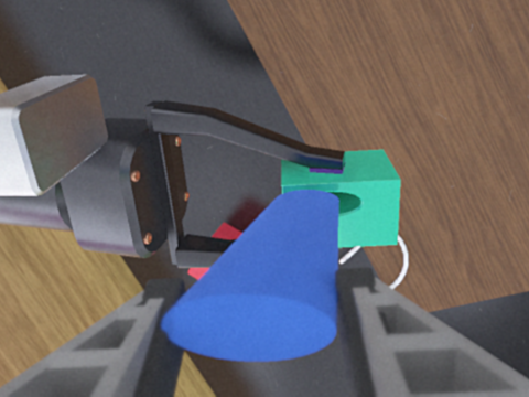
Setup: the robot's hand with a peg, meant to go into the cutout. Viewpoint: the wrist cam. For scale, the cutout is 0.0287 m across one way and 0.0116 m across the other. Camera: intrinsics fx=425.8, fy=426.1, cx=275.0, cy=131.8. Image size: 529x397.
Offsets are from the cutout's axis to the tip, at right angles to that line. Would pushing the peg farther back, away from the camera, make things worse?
No

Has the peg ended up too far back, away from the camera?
No

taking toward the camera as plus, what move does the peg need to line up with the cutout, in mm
-5 mm

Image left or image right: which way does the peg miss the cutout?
Image left

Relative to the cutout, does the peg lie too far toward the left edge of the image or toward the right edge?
It lies too far toward the left edge.

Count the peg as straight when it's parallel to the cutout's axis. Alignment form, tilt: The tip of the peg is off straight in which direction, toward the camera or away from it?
The tip is off straight by 22° away from the camera.

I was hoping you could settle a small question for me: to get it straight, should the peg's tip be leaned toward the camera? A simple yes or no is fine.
Yes

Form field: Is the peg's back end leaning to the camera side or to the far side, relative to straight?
The back end leans 22° to the camera side.

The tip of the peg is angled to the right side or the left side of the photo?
It is angled to the right side.
